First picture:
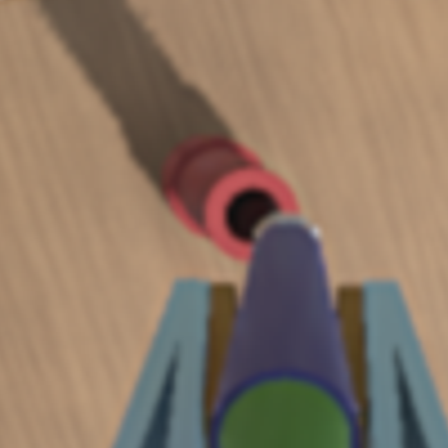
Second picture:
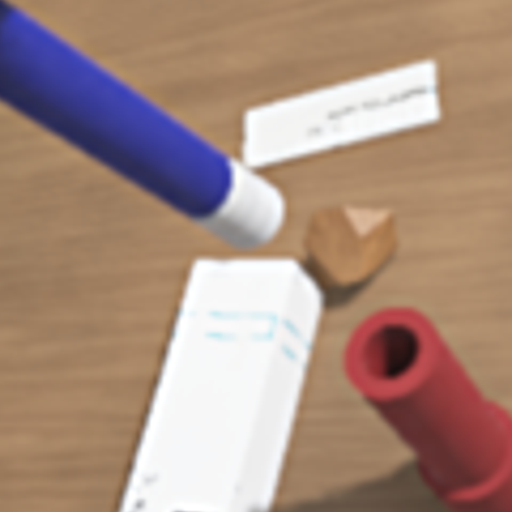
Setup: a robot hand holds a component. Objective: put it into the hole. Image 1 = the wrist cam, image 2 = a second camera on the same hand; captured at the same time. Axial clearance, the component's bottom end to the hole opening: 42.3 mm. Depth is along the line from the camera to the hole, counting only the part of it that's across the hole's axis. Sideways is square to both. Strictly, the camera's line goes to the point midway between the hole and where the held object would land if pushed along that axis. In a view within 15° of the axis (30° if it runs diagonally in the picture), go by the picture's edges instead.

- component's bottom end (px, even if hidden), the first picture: (287, 244)
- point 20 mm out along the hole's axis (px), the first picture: (274, 232)
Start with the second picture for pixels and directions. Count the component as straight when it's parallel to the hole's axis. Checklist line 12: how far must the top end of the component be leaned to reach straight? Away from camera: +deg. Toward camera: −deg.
4°
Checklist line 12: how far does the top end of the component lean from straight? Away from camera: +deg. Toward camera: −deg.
-4°
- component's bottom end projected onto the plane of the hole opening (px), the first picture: (238, 206)
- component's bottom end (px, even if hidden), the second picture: (255, 219)
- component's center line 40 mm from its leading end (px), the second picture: (50, 82)
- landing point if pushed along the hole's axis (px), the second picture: (375, 362)
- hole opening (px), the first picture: (252, 215)
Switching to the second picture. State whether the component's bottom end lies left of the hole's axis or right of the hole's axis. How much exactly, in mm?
left, 3 mm
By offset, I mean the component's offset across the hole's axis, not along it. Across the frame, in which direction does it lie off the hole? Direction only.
left
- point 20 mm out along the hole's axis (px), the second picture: (340, 289)
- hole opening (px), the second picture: (390, 351)
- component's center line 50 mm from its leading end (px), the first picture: (286, 308)
